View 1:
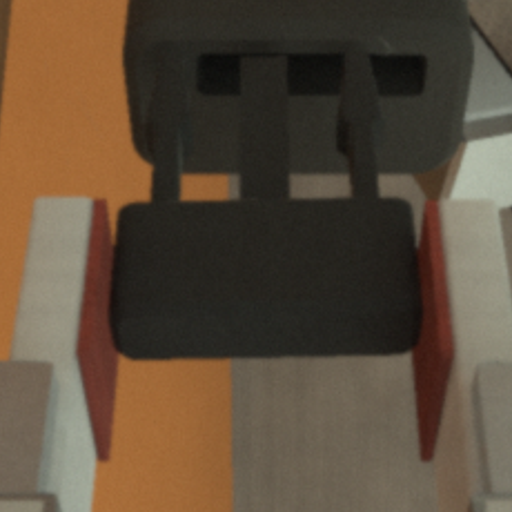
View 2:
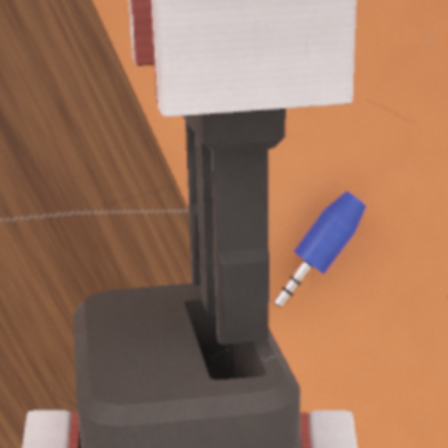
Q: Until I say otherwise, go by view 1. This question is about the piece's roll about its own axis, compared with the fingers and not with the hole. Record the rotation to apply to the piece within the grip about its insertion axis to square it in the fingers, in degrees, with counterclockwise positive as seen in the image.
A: -2°
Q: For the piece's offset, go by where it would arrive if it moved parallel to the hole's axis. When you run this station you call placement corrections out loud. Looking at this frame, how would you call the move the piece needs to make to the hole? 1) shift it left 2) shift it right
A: 2
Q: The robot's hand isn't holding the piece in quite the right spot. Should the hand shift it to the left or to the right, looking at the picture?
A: It should shift it to the right.
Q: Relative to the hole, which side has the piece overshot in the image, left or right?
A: Left
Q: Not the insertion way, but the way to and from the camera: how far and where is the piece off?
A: 1.7 mm too close to the camera
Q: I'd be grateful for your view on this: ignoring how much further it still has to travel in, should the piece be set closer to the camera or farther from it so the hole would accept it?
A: farther
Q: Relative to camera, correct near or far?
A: Far
